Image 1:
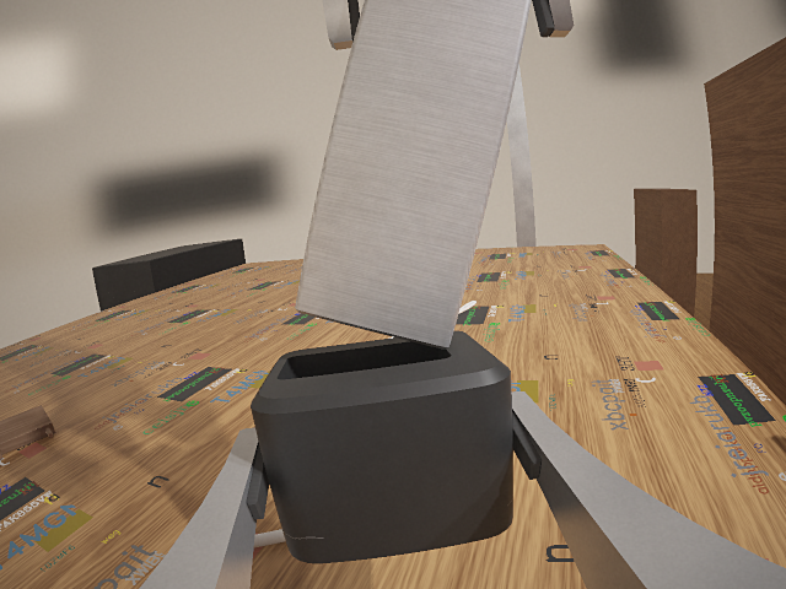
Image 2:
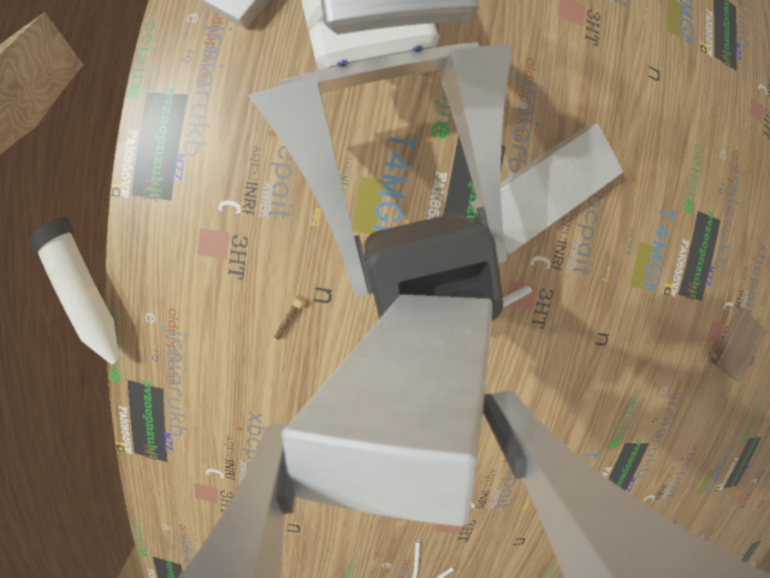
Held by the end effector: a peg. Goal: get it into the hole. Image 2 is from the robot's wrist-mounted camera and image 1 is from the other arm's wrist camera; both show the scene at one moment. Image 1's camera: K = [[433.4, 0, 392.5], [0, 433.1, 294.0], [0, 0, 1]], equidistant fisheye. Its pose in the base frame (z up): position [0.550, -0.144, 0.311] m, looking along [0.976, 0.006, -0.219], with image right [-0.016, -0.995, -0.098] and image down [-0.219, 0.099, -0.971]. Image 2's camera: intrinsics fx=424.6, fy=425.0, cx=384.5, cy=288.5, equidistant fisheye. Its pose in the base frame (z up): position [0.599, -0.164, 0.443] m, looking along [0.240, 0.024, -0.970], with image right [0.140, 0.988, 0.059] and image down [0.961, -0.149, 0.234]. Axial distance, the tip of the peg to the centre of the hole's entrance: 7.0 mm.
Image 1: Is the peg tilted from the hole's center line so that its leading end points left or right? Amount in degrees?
19 degrees left
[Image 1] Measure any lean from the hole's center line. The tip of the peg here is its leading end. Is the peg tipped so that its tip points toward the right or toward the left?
Its tip points toward the left.
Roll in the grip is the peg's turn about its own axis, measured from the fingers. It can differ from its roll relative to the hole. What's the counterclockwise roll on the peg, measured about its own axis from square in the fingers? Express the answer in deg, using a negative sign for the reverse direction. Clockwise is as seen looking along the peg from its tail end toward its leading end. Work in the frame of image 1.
-6
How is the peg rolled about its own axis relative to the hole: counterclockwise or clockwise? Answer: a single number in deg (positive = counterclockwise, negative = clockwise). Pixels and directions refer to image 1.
-11
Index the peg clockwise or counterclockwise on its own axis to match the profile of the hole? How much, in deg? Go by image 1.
11 degrees counterclockwise
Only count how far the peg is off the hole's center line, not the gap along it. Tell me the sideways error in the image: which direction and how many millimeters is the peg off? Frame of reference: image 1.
Right, 4 mm
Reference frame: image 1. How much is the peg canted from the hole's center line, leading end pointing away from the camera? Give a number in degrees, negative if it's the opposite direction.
8
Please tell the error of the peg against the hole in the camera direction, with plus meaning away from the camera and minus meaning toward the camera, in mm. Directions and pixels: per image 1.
+7 mm
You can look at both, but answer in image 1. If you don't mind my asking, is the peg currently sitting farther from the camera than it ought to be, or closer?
farther
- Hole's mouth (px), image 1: x=363, y=357
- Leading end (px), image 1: x=374, y=321
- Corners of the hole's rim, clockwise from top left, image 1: x=288, y=356, x=436, y=337, x=453, y=357, x=275, y=380
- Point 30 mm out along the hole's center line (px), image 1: x=346, y=232
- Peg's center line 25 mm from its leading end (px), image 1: x=397, y=224
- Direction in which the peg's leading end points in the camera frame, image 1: [-0.22, 0.95, 0.23]
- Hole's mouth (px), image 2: x=447, y=293
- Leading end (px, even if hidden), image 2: x=444, y=318
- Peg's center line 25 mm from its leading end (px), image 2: x=435, y=340
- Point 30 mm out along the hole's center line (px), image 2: x=466, y=321
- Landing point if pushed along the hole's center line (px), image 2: x=441, y=311
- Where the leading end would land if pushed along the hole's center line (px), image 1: x=378, y=348
